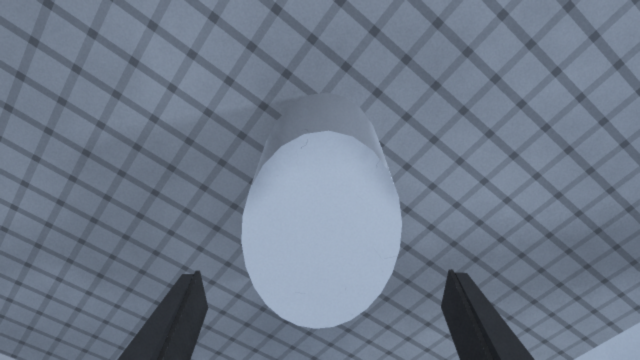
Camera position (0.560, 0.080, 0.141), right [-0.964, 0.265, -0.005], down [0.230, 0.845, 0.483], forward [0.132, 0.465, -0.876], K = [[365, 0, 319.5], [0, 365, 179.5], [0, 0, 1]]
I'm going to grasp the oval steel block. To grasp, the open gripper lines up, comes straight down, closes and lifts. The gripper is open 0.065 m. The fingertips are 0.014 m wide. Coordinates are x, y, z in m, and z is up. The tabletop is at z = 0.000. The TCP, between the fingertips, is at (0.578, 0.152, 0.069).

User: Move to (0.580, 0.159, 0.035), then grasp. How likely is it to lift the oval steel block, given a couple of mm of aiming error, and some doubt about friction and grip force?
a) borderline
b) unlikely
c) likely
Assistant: c

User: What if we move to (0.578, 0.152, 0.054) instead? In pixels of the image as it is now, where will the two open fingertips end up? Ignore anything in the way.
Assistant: (219, 255) and (430, 254)

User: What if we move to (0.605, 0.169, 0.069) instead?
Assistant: (148, 346) and (362, 345)

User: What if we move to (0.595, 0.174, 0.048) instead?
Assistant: (204, 299) and (386, 298)
